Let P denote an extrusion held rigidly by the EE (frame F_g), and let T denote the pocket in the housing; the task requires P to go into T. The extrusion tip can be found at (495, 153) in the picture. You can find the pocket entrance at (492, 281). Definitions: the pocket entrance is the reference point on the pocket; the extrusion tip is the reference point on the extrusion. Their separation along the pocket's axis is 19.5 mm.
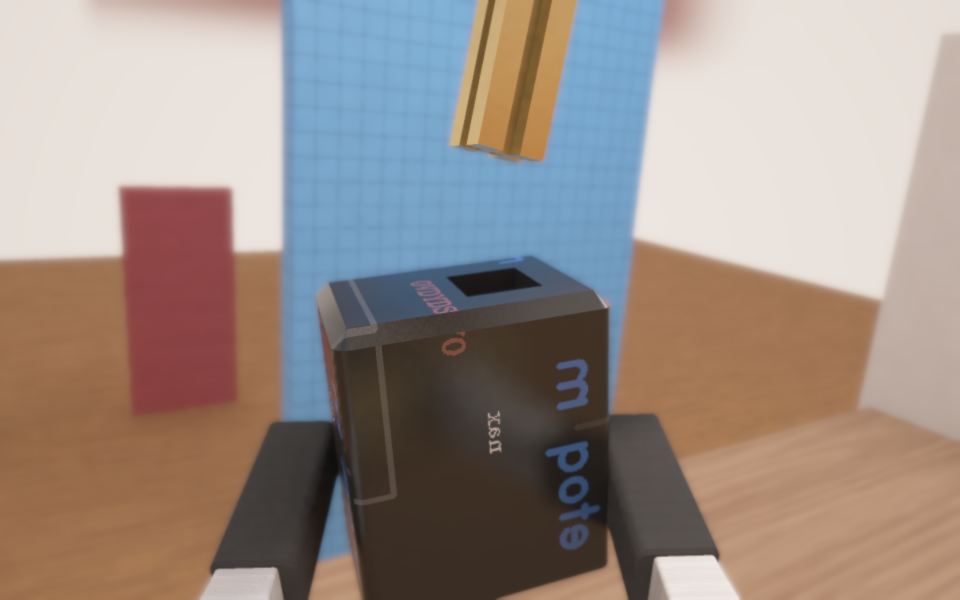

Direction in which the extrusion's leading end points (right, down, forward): [-0.20, 0.98, 0.08]
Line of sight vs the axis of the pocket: 74 deg
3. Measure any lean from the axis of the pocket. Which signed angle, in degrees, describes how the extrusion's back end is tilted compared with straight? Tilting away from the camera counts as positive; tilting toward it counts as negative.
+13°
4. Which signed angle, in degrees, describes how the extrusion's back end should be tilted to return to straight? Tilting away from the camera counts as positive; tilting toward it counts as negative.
-13°
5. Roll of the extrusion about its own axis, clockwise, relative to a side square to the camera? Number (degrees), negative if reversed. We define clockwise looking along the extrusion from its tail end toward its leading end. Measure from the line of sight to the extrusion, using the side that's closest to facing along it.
-25
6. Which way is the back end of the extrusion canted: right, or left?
It's canted right.
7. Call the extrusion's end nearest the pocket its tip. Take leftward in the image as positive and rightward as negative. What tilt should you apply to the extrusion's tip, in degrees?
-14°
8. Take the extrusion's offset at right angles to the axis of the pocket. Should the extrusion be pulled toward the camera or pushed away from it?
pushed
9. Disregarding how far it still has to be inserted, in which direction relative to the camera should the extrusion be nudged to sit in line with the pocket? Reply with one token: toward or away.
away
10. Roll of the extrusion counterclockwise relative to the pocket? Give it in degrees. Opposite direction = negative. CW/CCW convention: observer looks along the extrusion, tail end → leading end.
6
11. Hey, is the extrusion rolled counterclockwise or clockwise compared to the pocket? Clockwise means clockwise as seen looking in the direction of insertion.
Counterclockwise
